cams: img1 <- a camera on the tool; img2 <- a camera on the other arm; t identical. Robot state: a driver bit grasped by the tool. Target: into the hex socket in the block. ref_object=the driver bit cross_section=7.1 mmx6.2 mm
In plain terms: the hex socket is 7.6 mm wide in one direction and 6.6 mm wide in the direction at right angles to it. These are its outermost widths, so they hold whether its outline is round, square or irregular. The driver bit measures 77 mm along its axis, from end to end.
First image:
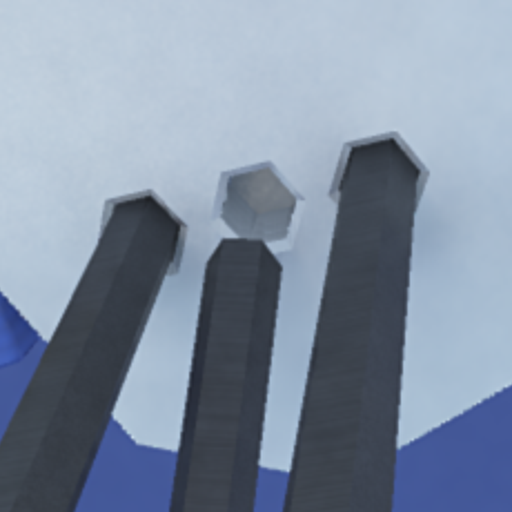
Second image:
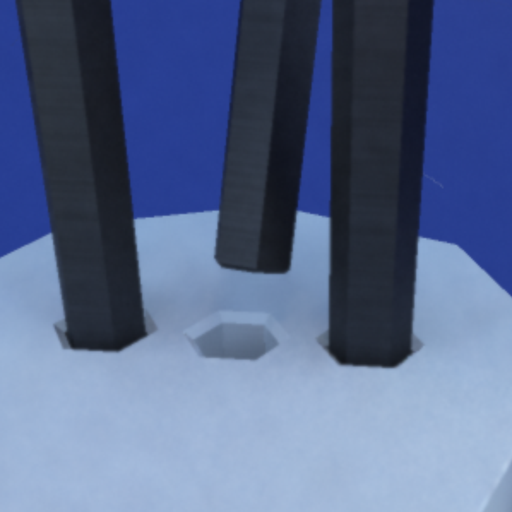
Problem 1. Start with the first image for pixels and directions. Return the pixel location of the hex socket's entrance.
(257, 211)
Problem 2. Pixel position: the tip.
(244, 261)
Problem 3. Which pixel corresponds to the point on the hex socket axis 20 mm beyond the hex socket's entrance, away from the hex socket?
(227, 312)
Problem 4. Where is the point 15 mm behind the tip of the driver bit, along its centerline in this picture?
(227, 393)
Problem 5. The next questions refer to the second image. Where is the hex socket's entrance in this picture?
(236, 334)
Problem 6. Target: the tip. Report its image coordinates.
(251, 268)
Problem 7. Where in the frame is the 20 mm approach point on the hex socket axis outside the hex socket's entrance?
(225, 103)
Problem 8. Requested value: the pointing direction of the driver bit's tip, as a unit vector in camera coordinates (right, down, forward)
[-0.12, 0.98, 0.17]
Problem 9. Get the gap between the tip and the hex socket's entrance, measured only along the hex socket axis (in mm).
5.3
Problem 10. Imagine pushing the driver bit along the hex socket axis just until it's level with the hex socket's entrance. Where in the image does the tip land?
(253, 322)
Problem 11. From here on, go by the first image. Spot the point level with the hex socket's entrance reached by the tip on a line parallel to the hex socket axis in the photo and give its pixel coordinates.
(251, 236)
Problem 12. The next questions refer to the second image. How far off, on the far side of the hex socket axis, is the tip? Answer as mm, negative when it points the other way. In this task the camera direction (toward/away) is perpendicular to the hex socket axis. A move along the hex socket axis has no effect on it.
+1.9
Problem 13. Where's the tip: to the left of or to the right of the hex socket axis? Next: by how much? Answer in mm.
1.5 mm right
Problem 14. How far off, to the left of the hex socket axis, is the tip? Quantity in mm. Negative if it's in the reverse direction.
-1.5
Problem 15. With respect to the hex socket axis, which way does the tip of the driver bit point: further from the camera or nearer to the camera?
nearer
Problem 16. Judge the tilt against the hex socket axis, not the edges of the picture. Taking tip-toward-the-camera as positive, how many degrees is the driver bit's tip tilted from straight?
19 degrees
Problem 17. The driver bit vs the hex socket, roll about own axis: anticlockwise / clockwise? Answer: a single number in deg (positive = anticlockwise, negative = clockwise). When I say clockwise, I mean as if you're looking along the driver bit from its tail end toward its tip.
-15
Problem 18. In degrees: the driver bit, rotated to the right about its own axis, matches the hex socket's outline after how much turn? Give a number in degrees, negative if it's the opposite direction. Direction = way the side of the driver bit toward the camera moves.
+15
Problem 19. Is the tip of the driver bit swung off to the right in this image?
No.
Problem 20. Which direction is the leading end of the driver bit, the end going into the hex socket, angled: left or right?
left
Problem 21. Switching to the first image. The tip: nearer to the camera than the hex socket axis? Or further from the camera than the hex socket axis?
further
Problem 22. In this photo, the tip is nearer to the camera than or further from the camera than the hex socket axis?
further
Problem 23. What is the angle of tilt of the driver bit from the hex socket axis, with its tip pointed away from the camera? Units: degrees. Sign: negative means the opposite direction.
-20
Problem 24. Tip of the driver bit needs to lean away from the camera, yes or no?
Yes
